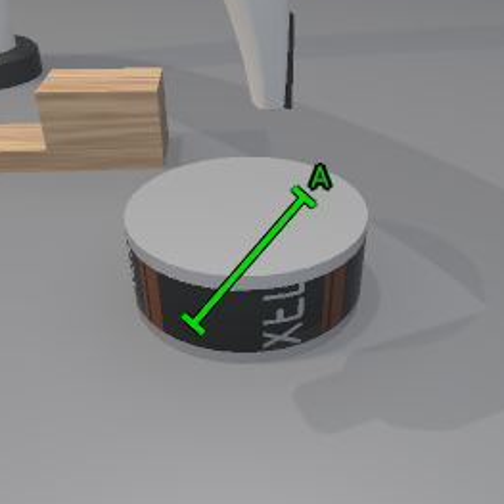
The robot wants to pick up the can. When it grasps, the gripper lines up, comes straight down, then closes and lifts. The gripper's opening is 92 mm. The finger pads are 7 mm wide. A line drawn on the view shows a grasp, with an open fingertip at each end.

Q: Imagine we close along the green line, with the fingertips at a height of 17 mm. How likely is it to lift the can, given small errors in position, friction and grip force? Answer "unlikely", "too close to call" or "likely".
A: likely
